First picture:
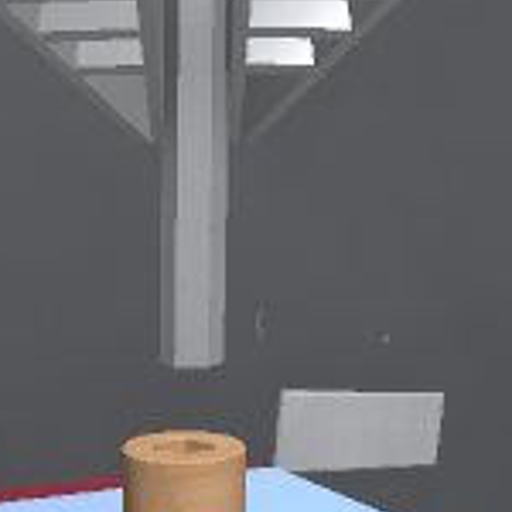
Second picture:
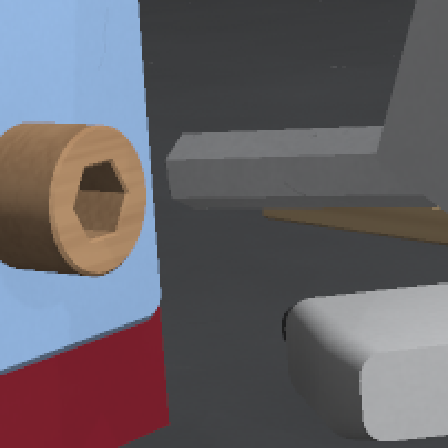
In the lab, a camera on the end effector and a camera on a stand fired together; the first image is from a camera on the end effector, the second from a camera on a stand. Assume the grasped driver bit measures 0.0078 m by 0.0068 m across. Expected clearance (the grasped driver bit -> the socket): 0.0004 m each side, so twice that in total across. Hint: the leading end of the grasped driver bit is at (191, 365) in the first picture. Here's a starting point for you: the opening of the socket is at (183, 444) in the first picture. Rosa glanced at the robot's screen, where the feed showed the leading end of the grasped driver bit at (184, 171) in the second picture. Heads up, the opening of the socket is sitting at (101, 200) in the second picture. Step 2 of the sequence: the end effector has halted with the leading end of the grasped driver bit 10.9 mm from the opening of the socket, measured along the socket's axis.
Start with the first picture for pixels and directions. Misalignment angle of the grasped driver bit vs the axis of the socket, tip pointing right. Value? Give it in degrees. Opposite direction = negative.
-1
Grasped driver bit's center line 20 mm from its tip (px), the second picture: (351, 167)
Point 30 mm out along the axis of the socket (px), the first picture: (181, 209)
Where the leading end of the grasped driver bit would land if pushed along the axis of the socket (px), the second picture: (102, 167)
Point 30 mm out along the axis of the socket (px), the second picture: (344, 216)
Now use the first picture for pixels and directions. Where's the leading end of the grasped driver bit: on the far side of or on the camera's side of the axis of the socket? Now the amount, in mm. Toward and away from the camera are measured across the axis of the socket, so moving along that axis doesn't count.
Camera's side, 3.3 mm
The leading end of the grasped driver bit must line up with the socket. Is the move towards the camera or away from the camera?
Away
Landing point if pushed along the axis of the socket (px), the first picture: (192, 451)
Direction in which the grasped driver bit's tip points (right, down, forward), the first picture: [-0.01, 0.99, 0.11]
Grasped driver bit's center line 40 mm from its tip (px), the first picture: (195, 36)
